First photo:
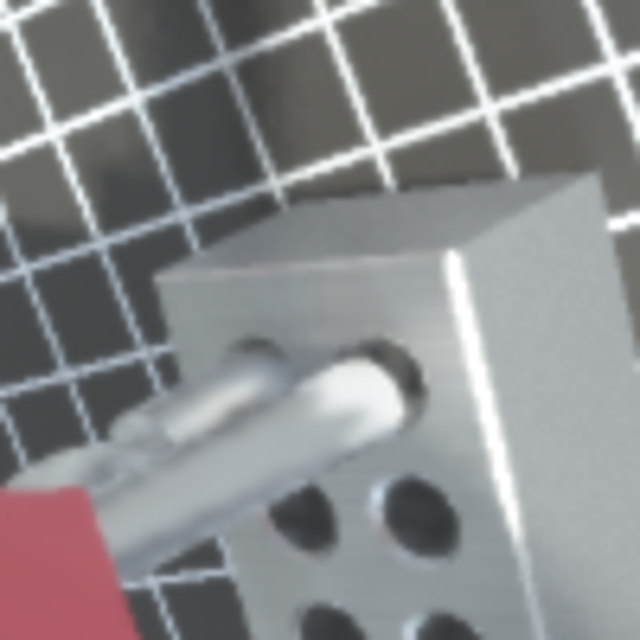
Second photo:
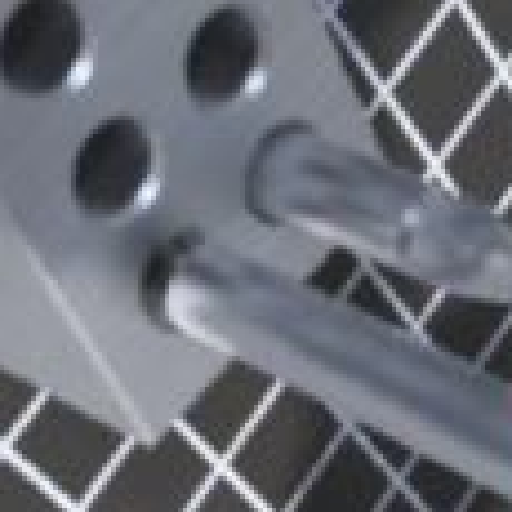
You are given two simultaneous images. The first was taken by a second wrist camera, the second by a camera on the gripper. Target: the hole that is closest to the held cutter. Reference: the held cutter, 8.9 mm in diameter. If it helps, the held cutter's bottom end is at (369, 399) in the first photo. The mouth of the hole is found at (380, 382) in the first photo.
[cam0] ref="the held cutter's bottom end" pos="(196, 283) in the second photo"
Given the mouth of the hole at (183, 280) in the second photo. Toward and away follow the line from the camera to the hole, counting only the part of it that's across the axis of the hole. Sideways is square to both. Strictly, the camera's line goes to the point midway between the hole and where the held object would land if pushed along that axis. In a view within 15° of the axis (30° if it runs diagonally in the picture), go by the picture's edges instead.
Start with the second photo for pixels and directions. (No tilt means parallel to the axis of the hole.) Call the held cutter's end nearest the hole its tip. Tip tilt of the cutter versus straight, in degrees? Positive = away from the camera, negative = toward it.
-2°

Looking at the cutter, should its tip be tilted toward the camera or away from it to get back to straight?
away

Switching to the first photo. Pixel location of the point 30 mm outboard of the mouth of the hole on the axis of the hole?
(190, 496)

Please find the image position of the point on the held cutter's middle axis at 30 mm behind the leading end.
(174, 502)

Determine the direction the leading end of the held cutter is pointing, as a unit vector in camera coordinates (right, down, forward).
[0.75, -0.33, 0.58]

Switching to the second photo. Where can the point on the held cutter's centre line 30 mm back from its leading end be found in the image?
(432, 401)

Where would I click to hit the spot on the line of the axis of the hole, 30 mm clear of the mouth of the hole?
(411, 387)

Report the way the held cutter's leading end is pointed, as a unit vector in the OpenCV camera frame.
[-0.75, -0.36, 0.56]

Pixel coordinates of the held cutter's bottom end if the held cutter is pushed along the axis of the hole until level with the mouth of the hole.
(178, 275)

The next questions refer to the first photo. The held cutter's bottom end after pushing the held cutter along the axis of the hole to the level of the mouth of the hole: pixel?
(383, 390)
